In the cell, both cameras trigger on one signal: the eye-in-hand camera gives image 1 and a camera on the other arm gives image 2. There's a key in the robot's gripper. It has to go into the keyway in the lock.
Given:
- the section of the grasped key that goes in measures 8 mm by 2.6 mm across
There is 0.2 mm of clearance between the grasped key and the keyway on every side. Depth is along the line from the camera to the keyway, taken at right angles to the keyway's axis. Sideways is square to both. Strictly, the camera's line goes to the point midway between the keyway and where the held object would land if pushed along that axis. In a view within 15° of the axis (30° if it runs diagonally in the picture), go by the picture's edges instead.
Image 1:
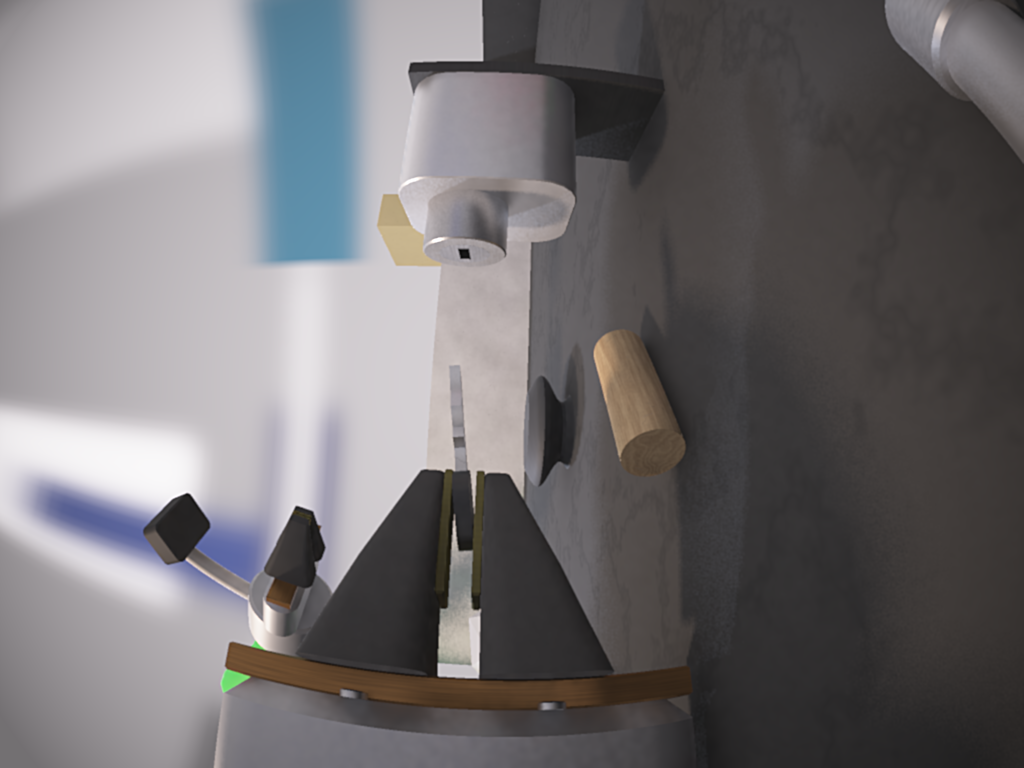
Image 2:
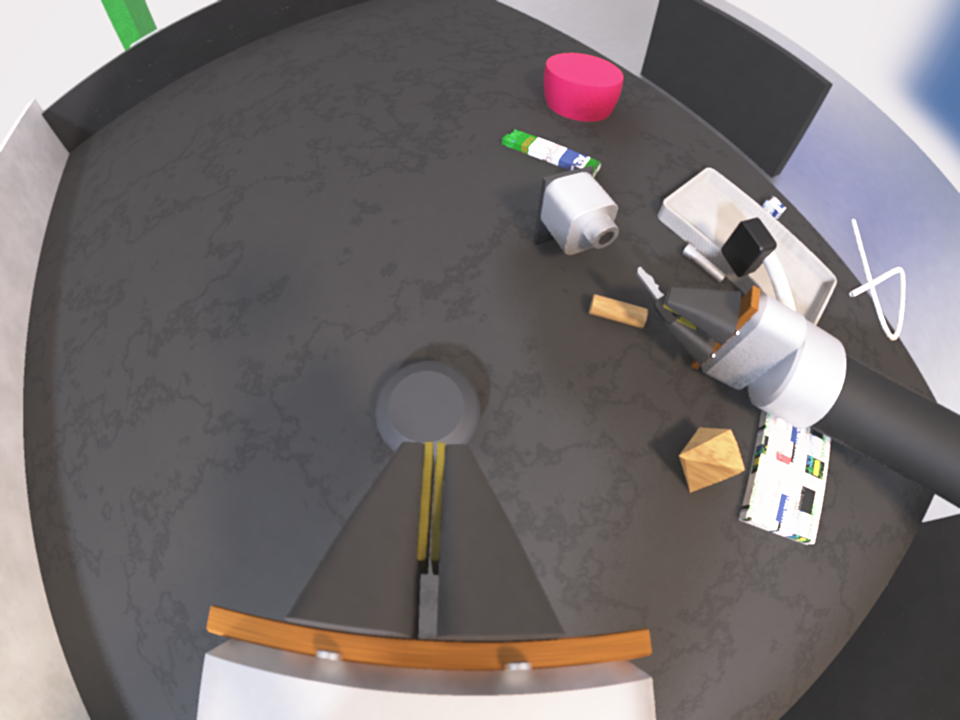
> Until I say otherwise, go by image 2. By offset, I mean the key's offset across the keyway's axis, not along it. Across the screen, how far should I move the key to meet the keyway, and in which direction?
6 mm to the left
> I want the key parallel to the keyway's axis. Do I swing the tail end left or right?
left
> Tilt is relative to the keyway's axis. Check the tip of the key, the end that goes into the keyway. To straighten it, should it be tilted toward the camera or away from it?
Away from it
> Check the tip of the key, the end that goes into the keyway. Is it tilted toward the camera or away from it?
Toward the camera
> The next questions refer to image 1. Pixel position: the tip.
[454, 366]
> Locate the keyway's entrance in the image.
[464, 253]
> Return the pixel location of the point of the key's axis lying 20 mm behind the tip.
[459, 447]
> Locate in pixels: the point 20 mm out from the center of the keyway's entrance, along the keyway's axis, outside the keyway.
[459, 324]
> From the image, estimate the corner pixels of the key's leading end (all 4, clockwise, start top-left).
[449, 365], [459, 364], [460, 367], [449, 367]
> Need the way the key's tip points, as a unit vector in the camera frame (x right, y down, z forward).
[-0.08, -0.98, 0.19]
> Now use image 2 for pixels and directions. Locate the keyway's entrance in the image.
[606, 237]
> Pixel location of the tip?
[638, 268]
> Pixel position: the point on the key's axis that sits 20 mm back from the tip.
[655, 291]
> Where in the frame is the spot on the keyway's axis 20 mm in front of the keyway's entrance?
[621, 258]
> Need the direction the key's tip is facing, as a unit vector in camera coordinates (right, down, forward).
[-0.52, -0.82, 0.24]
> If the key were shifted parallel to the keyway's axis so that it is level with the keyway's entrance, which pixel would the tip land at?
[613, 235]
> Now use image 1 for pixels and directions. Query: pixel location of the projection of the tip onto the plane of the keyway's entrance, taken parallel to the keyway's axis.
[462, 244]
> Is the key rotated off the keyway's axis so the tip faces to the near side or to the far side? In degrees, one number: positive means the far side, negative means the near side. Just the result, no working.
+8
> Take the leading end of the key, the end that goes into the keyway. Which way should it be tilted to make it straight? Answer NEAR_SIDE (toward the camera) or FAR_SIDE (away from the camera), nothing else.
NEAR_SIDE
